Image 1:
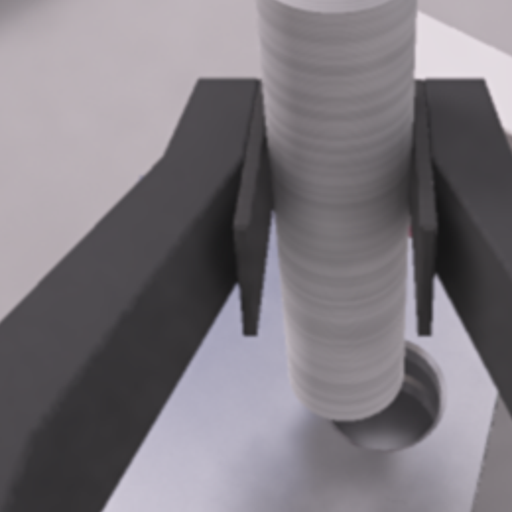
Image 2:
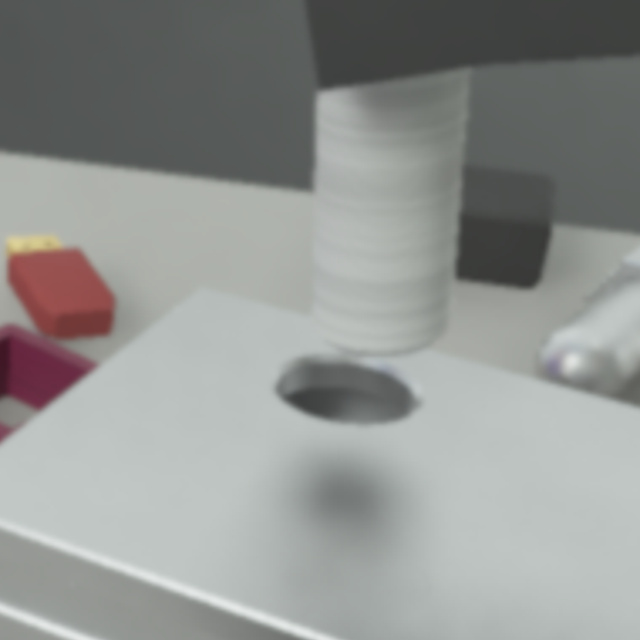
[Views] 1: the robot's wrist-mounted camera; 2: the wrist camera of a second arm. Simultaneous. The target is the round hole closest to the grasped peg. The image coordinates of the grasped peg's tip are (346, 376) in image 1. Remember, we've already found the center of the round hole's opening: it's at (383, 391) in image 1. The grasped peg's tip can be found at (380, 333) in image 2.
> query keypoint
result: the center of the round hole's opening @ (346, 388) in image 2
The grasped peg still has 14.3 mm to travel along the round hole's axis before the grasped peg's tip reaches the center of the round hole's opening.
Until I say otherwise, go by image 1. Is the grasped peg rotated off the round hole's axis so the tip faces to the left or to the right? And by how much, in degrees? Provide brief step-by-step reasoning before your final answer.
Tip at (346, 376)
50 mm back along its center line: (341, 194)
If it were straight, that would be at (341, 224)
The difference has a component of 0.7 px to the left
At about 6.36 px/mm, that's 0.7 / 6.36 = 0.1 mm
Its upper end leans asin(0.1 / 50) = 0° that way
Final answer: 0 degrees

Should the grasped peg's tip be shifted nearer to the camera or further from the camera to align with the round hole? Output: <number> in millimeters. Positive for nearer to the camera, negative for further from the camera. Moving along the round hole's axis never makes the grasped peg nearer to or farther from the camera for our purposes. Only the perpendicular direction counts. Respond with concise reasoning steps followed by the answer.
Image 1: tip at (346, 376), round hole at (383, 391)
Image 2: tip at (380, 333), round hole at (346, 388)
Let g be the gap along the axis, d the offset away from image 1's camera, and s the offset to the right in image 1
s ≈ -7.4 mm
In image 1 it looks 2.6 mm out along the axis: 0.45 g + 0.89 d + 0.03 s = 2.6
In image 2 it looks 9.4 mm out along the axis: 0.89 g + 0.02 d + 0.45 s = 9.4
Solving: g = 14.4 mm, d = -4.1 mm
Final answer: -4.1

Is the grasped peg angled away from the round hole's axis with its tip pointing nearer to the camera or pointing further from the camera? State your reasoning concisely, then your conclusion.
If it were straight, the grasped peg would be seen about 28° from end-on
It's seen about 35° from end-on
Its upper end leans 35 - 28 = 7° further from the camera, so its tip points nearer to the camera
Final answer: nearer

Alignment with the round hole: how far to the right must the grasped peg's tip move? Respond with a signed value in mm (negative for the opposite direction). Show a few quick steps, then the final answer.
Tip at (346, 376), round hole at (383, 391)
Gap along the axis ≈ 14.3 mm
Pushed straight in, it lands at (347, 410)
Its miss has a component of 36.4 px to the left
Scale that way ≈ 4.93 px/mm
Offset = 36.4 / 4.93 = 7.4 mm
Final answer: 7.4
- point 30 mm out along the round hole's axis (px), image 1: (385, 316)
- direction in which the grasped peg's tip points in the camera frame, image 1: [0.00, 0.73, 0.69]
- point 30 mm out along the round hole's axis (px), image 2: (376, 221)
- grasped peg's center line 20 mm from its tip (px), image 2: (386, 215)
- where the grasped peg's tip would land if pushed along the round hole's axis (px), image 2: (365, 411)
